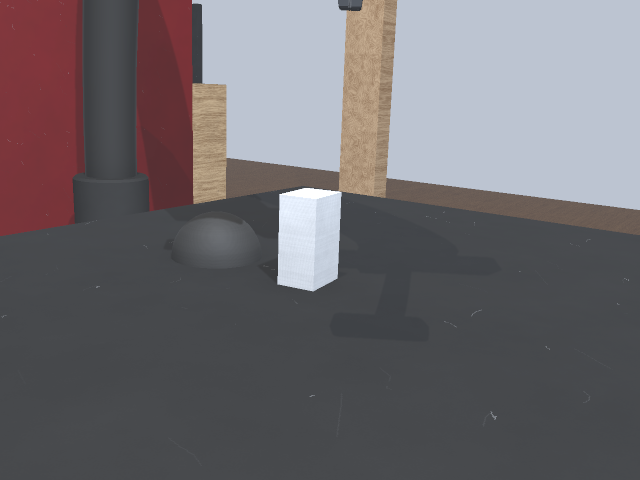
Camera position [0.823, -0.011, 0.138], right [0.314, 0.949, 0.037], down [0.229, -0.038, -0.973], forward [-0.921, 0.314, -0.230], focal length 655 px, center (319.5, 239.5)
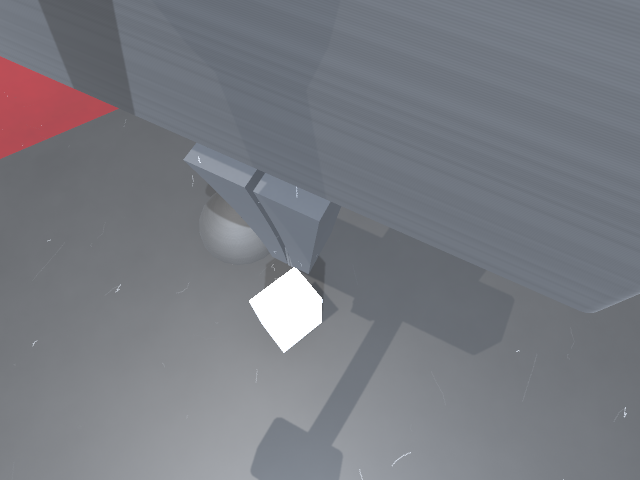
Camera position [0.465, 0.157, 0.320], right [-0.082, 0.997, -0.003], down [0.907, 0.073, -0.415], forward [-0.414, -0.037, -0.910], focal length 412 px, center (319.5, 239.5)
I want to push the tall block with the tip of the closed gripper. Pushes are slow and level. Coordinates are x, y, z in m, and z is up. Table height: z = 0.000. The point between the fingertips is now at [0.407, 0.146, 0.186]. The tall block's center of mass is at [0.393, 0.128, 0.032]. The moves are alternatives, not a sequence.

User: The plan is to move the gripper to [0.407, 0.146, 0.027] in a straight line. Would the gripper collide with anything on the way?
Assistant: Yes

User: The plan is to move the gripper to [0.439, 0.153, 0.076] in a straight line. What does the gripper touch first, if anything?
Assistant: Nothing

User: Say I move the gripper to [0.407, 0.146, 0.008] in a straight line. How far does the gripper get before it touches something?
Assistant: About 0.123 m

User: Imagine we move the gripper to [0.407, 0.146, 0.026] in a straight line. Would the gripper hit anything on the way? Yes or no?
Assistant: Yes
